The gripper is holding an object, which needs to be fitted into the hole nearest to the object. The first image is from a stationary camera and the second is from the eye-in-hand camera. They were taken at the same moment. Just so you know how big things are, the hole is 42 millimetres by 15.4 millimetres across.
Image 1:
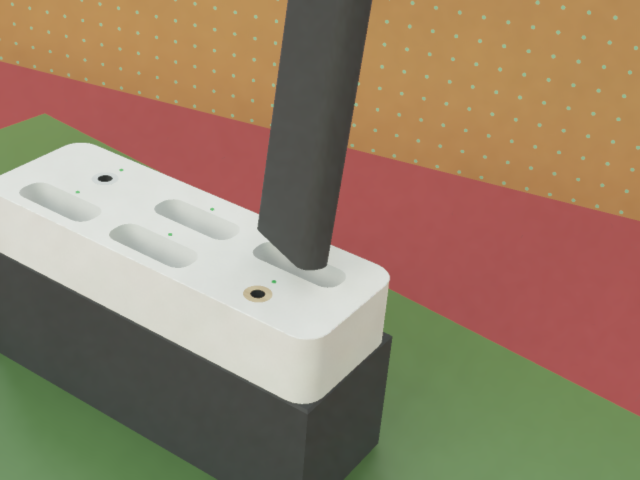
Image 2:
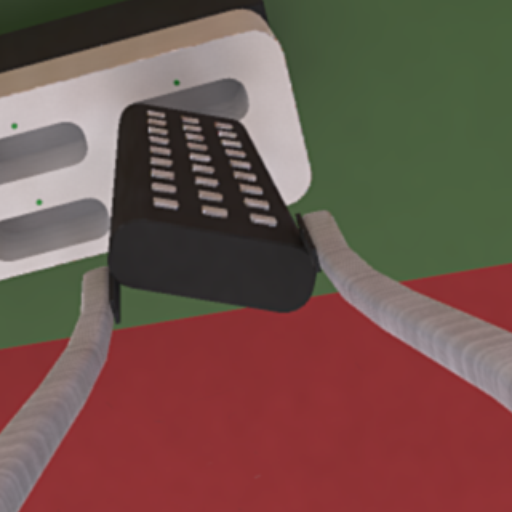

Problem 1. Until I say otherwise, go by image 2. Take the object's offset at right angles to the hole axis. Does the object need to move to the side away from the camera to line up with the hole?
No
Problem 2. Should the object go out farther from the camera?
No
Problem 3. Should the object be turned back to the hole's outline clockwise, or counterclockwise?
counterclockwise
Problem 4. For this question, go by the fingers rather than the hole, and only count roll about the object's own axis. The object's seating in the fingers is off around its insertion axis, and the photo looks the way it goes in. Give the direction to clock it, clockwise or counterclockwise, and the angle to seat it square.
counterclockwise, 25.1°
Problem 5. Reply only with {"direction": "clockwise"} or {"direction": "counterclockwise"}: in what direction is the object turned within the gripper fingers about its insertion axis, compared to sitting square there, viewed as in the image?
{"direction": "clockwise"}
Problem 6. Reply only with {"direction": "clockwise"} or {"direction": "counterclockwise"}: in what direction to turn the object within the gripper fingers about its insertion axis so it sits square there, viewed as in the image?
{"direction": "counterclockwise"}
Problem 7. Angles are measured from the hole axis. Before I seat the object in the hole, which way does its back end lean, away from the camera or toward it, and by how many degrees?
Toward the camera, by 7.3 degrees.
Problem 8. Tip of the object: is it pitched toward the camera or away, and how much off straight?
Away, 7.3°
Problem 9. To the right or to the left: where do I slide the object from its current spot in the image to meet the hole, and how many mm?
To the right, 2.0 mm
